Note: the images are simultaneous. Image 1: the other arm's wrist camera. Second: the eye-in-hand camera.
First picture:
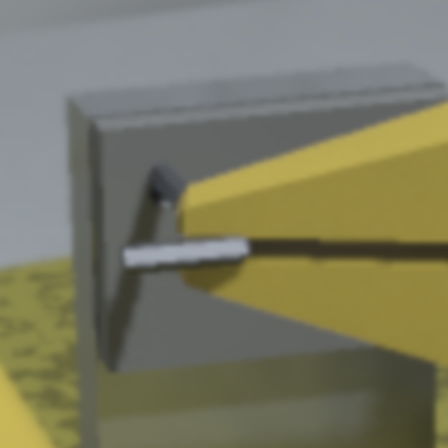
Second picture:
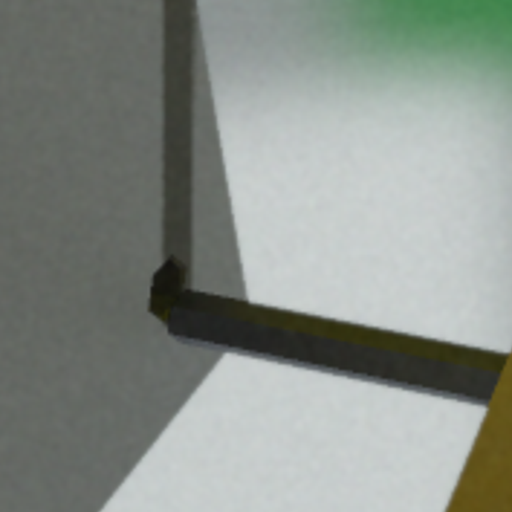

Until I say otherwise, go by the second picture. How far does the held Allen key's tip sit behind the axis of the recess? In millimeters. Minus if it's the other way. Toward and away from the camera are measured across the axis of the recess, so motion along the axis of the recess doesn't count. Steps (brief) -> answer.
The second picture: tip at [180, 315], recess at [167, 288]
The first picture: tip at [160, 175], recess at [163, 192]
Let g be the gap along the axis, d the offset away from the second picture's camera, and s the offset downward in the second picture
s ≈ 1.3 mm
In the second picture it looks 1.1 mm out along the axis: 0.86 g + 0.5 d = 1.1
In the first picture it looks -1.8 mm out along the axis: 0.36 g - 0.93 d - 0.08 s = -1.8
Solving: g = 0.2 mm, d = 1.9 mm
Answer: +1.9

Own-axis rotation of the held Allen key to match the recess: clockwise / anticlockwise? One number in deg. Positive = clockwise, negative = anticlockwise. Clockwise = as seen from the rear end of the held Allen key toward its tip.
0
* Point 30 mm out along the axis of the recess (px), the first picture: [234, 266]
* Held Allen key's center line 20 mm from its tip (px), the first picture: [201, 220]
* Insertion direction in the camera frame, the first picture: [-0.10, -0.32, 0.94]
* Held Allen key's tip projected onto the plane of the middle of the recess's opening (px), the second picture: [177, 314]
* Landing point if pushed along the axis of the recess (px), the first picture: [159, 174]
